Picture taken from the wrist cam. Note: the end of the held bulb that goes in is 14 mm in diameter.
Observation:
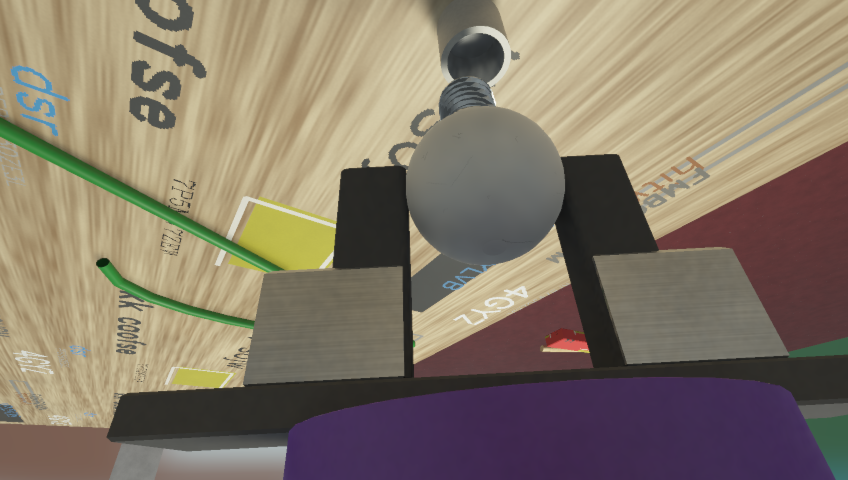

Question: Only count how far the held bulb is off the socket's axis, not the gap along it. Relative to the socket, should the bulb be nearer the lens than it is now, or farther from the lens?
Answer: Nearer
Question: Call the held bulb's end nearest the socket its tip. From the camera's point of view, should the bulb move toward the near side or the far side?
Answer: Toward the near side.
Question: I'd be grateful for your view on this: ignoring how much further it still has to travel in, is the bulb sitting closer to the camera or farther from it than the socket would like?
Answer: farther
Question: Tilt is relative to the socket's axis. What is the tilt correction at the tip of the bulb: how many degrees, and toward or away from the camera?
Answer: 5° toward the camera
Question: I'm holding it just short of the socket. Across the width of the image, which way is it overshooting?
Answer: To the left.
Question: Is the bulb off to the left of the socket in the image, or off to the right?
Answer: It's off to the left.
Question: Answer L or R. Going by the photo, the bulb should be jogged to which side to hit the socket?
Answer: R
